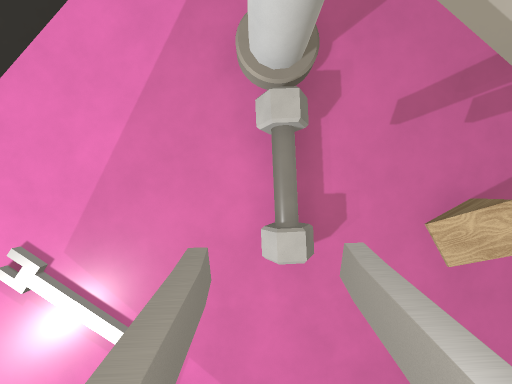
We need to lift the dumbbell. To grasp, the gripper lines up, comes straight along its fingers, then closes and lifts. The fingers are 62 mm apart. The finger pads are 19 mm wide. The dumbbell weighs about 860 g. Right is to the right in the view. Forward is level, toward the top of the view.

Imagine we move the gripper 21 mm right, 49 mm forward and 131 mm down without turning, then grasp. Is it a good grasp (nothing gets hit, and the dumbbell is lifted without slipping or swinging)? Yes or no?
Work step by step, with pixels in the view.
Open fingertips: (254, 177) and (311, 176)
Their height above the table: 17 mm
Way in: clear.
The fingers overlap it by 23 mm from their tips.
Width at the pads: 24 mm
Once gripped, the pads press on it head-on.
Weight: about 860 g
Center of mass: (284, 176)
The pads can hold that.
Answer: Yes

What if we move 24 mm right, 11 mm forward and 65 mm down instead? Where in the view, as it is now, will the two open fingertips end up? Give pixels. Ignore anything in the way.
(257, 221) and (338, 219)

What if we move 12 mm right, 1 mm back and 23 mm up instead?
(231, 286) and (400, 281)

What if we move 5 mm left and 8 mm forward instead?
(198, 247) and (330, 243)

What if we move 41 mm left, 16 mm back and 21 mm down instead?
(142, 280) and (253, 276)
